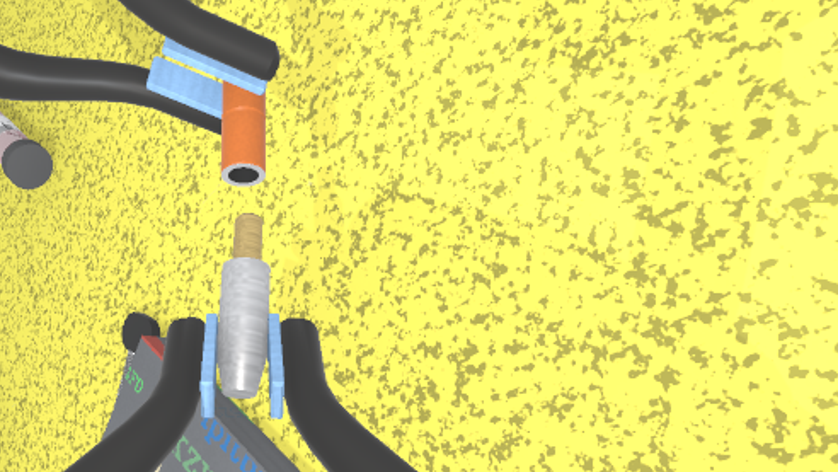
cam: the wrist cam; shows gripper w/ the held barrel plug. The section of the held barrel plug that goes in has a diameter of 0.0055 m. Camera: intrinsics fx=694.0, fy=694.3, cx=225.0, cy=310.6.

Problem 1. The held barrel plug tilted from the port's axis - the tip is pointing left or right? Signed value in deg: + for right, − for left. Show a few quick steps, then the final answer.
Tip at (249, 217)
30 mm back along its center line: (241, 363)
If it were straight, that would be at (248, 365)
The difference has a component of 7.4 px left
At about 5.53 px/mm, that's 7.4 / 5.53 = 1.3 mm
Its back end leans asin(1.3 / 30) = 2° that way, so its tip points right
Final answer: +2
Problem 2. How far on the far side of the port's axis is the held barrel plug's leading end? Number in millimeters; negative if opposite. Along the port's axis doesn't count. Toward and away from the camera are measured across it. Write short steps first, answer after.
Tip at (249, 217), port at (243, 175)
Gap along the axis ≈ 7.5 mm
Pushed straight in, it lands at (249, 183)
Its miss has a component of 8.6 px away from the camera
Scale that way ≈ 2.59 px/mm
Offset = 8.6 / 2.59 = 3.3 mm
Final answer: +3.3
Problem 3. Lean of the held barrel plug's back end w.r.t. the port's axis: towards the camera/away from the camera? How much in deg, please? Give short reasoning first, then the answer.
If it were straight, the held barrel plug would be seen about 63° from end-on
It's seen about 60° from end-on
Its back end leans 63 - 60 = 3° towards the camera, so its tip points away from the camera
Final answer: 3 deg towards
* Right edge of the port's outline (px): (259, 175)
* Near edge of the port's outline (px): (243, 167)
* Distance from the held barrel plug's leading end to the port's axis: 3.5 mm
